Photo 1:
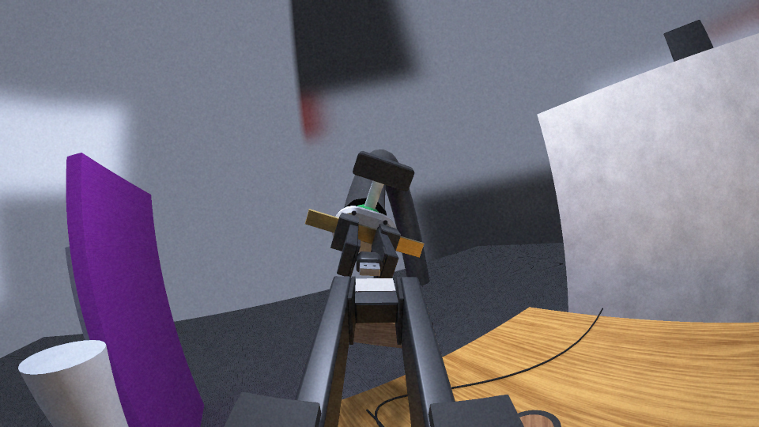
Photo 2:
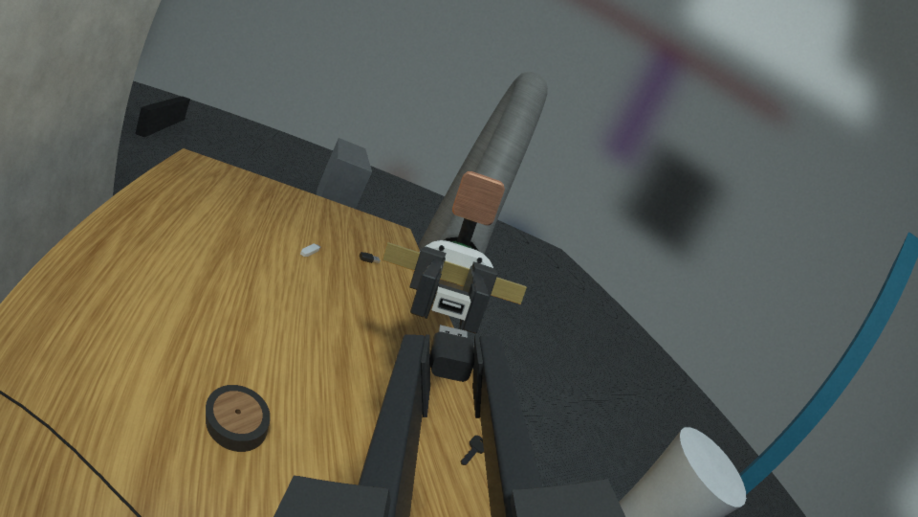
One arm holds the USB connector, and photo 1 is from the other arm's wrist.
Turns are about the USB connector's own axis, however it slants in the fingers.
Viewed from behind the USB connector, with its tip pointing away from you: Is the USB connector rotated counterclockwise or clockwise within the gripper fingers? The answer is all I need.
Clockwise
